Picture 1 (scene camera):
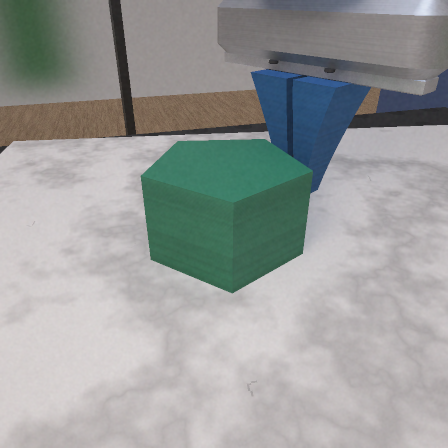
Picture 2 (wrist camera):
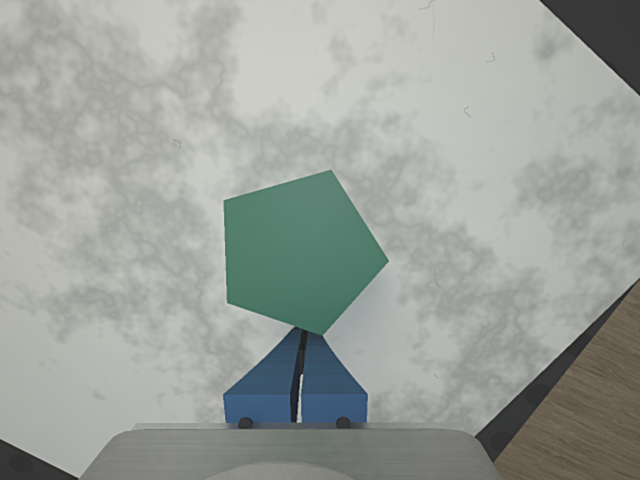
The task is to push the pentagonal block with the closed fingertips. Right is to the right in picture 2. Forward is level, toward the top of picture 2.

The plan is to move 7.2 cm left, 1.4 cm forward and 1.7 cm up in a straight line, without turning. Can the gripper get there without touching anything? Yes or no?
Yes
